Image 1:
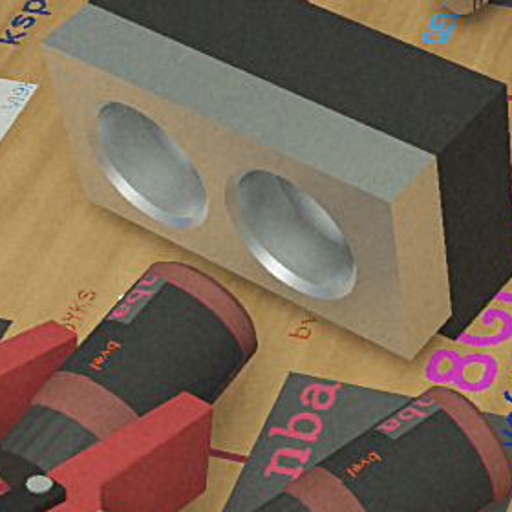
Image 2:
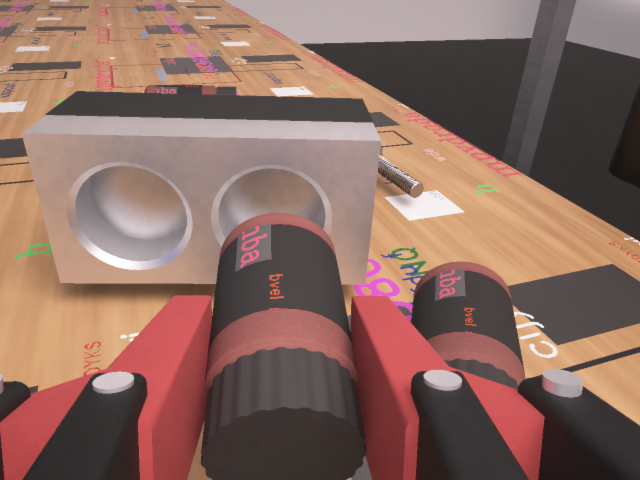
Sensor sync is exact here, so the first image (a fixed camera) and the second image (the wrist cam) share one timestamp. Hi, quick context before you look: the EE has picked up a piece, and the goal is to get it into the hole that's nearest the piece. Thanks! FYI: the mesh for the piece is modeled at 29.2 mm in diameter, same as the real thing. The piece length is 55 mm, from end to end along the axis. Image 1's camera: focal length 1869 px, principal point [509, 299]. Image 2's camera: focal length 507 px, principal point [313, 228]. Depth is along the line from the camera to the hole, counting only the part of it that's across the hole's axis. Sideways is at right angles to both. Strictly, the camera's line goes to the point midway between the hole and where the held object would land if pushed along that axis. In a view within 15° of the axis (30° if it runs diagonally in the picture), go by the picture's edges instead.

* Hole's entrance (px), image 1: [289, 235]
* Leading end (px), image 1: [207, 303]
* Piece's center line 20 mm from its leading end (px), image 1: [150, 370]
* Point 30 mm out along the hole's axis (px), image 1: [204, 319]
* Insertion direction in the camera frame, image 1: [0.56, -0.63, 0.54]
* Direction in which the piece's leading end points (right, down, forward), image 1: [0.52, -0.70, 0.49]
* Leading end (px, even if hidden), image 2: [277, 256]
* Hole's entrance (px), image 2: [272, 220]
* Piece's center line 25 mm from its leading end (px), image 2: [280, 327]
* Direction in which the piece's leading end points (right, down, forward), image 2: [-0.08, -0.57, 0.82]
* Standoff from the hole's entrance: 0.030 m
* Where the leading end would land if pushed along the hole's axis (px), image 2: [279, 203]
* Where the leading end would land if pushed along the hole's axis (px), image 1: [293, 219]
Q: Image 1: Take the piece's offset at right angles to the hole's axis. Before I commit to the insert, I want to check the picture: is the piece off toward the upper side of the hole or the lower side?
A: It's off toward the upper side in the picture.
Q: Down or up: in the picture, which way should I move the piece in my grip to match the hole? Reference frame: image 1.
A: down
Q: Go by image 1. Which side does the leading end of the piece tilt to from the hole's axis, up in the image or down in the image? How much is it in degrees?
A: 4.5° up
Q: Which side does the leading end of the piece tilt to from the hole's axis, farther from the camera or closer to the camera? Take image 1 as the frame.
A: Closer
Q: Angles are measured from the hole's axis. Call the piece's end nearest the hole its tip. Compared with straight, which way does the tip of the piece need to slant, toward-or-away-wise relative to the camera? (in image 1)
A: Away from the camera
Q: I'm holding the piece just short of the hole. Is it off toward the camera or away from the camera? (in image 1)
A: It's off toward the camera.
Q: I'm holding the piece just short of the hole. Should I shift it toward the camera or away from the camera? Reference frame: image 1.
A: I should shift it away from the camera.
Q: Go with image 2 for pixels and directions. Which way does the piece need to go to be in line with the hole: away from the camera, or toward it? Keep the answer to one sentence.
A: It needs to go away from the camera.
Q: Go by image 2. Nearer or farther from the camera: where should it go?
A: farther
